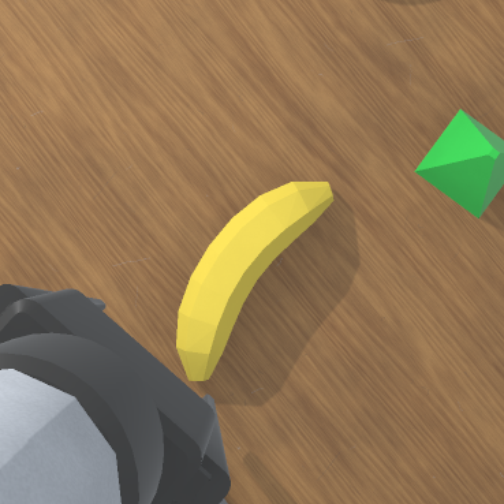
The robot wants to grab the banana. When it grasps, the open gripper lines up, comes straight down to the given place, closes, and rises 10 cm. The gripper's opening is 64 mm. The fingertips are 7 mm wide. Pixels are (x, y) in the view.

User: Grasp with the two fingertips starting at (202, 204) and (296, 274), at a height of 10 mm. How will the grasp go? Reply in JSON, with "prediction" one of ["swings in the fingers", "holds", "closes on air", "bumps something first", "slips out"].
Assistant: {"prediction": "holds"}
